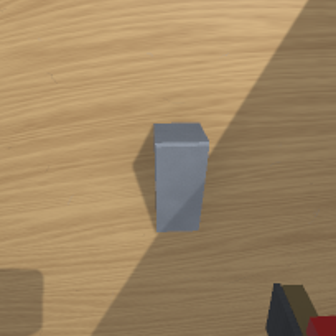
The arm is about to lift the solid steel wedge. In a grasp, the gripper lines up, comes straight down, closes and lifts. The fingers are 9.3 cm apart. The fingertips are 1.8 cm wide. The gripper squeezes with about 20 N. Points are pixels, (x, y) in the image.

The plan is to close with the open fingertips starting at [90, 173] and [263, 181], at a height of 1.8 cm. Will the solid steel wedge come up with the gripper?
Yes
